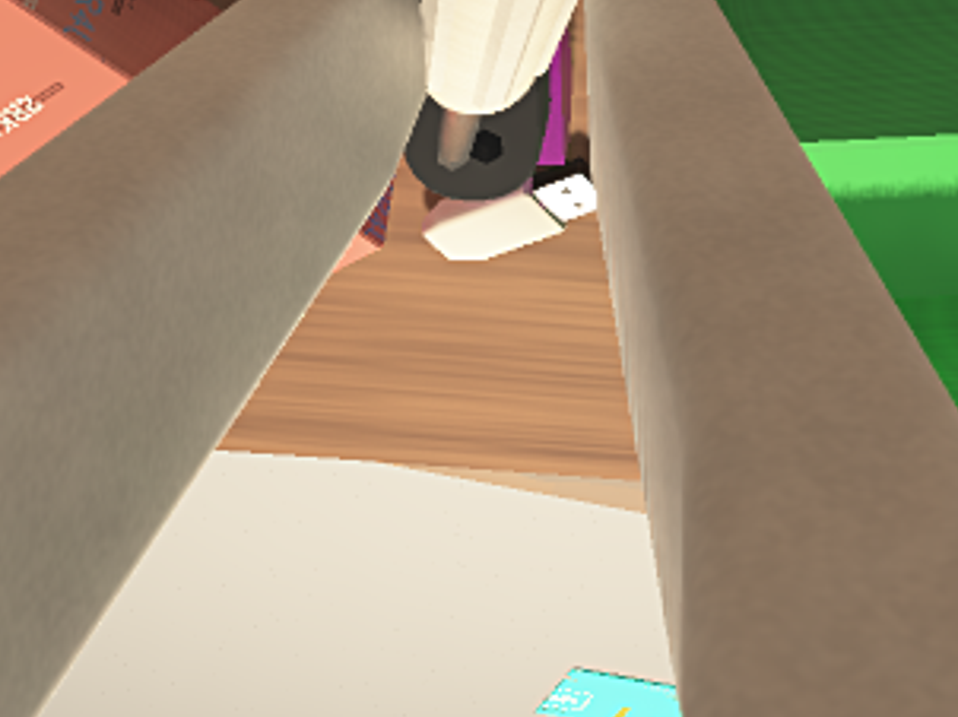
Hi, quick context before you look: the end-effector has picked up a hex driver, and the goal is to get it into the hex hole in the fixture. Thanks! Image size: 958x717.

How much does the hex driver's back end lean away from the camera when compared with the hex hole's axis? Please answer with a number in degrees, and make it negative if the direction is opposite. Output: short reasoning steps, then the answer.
Leading end at [452, 154]
50 mm back along its center line: [465, 96]
If it were straight, that would be at [401, 295]
The difference has a component of 182.8 px towards the camera
At about 6.7 px/mm, that's 182.8 / 6.7 = 27.3 mm
Its back end leans asin(27.3 / 50) = 33° that way, so its leading end points away from the camera
=> -33
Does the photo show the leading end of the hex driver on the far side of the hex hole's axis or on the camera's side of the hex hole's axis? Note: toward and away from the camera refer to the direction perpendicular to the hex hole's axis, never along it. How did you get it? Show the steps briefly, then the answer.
Leading end at [452, 154], hex hole at [485, 146]
Gap along the axis ≈ 3.0 mm
Pushed straight in, it lands at [454, 147]
Its miss has a component of 9.9 px away from the camera
Scale that way ≈ 5.53 px/mm
Offset = 9.9 / 5.53 = 1.8 mm
=> Far side
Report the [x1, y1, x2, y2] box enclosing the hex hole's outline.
[468, 129, 502, 163]
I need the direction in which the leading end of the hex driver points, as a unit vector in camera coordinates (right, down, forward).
[-0.14, 0.23, 0.96]
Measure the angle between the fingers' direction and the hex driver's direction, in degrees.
35°
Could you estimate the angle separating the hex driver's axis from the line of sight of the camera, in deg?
9°
